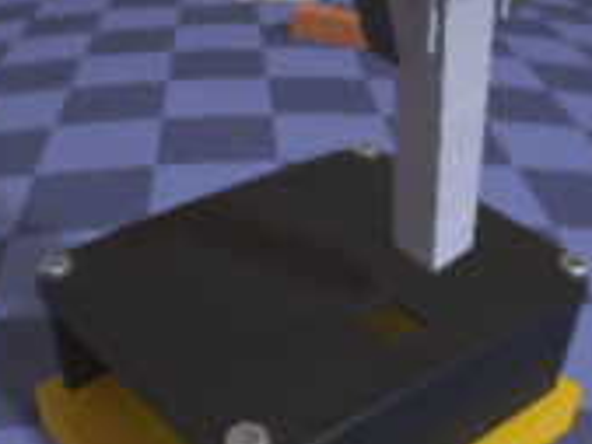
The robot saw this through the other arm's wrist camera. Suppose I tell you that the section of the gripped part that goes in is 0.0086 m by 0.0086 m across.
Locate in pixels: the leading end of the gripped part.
(432, 245)
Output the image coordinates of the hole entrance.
(392, 318)
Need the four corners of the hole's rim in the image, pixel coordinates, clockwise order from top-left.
(353, 315), (392, 296), (430, 322), (391, 342)
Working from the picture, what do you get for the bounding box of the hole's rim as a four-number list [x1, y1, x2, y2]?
[353, 296, 430, 342]
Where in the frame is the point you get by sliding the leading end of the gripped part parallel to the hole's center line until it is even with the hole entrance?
(421, 317)
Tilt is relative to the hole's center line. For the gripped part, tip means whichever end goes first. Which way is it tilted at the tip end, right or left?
right
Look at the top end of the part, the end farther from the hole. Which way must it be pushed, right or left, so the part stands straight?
Right
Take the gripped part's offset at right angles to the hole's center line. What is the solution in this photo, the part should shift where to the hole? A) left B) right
A
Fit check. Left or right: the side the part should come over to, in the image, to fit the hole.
Left
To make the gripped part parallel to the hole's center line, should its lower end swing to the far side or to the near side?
Near side
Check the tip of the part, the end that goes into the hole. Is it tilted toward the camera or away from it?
Away from it
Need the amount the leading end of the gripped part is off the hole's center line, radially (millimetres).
5 mm
